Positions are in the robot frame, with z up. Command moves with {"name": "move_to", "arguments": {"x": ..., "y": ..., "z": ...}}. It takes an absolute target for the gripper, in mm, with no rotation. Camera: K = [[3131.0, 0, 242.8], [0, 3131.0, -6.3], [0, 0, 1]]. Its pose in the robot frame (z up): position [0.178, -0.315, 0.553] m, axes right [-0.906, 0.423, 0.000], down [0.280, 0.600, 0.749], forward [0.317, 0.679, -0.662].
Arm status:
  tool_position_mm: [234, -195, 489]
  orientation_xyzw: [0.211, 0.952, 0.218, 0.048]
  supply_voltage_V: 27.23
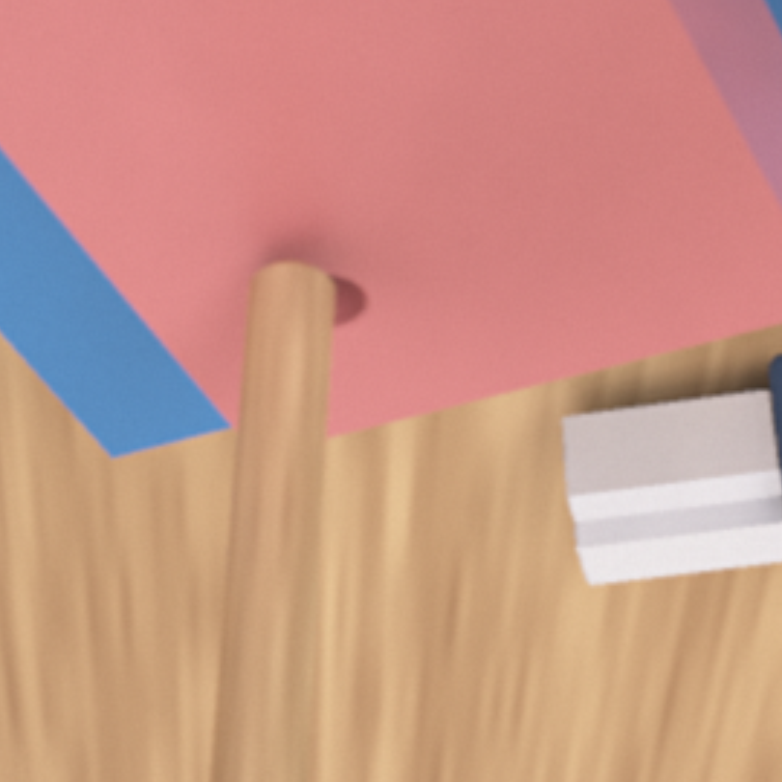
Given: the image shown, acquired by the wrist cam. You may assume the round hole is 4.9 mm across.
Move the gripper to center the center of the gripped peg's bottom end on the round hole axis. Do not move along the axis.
{"name": "move_to", "arguments": {"x": 234, "y": -191, "z": 489}}

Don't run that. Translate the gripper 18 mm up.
{"name": "move_to", "arguments": {"x": 234, "y": -195, "z": 507}}
